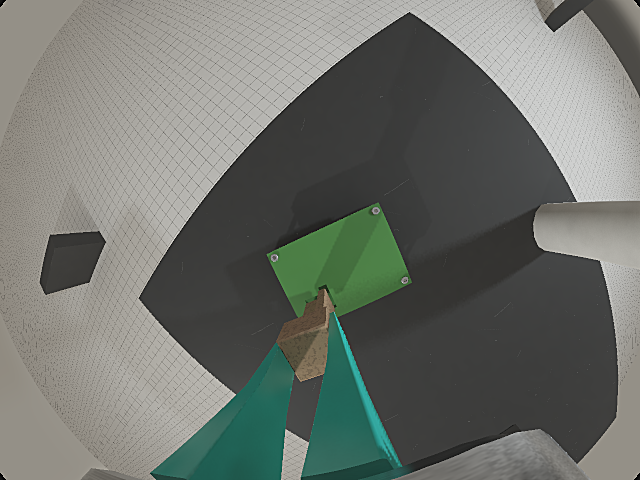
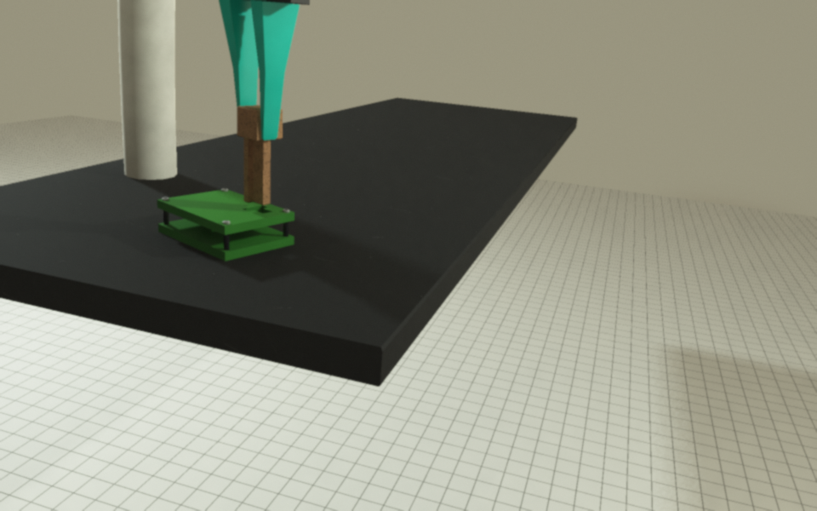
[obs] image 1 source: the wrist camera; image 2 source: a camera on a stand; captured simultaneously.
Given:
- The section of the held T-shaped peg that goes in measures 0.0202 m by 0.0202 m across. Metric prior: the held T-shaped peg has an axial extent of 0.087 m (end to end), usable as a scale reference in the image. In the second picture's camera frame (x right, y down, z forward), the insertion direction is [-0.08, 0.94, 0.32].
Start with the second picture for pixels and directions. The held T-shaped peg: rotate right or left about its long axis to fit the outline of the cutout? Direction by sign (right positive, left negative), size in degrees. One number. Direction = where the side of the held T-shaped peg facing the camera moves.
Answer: 0.0
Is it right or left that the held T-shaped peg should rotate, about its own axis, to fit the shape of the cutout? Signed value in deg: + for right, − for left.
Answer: 0.0
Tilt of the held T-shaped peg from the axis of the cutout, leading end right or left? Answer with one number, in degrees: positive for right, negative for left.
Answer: +0.1
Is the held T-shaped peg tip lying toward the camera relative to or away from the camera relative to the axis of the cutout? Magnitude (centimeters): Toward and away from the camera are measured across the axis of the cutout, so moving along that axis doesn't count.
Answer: toward, 0.04 cm
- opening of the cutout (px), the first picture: (319, 300)
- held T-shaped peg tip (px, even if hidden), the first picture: (319, 302)
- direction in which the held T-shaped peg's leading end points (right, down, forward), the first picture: [0.04, -0.07, 1.00]
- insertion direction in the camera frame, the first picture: [0.04, -0.07, 1.00]
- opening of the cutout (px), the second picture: (260, 209)
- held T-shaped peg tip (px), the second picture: (259, 202)
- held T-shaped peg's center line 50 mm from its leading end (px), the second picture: (259, 149)
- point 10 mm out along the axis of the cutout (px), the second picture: (260, 199)
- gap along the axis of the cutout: 0.68 cm
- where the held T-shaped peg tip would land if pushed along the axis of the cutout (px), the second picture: (259, 209)
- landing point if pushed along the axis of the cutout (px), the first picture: (319, 300)
